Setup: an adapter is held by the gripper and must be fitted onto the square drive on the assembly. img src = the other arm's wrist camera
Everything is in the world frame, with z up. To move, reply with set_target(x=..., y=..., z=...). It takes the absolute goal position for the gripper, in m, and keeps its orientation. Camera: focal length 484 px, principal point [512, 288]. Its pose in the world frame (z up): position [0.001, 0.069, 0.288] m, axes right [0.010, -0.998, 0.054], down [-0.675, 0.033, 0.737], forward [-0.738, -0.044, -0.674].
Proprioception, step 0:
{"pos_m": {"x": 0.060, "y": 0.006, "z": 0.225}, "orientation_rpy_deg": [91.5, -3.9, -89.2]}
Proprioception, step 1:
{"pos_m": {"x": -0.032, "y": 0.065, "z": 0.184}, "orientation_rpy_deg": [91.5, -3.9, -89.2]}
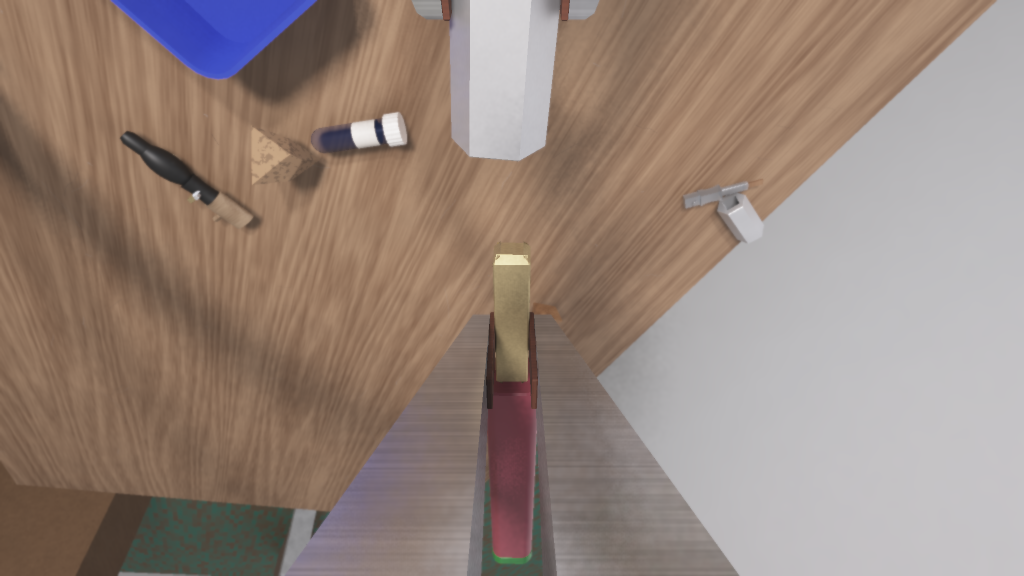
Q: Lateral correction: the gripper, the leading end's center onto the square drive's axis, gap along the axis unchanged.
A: set_target(x=-0.031, y=0.062, z=0.189)

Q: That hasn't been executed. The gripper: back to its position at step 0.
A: set_target(x=0.060, y=0.006, z=0.225)
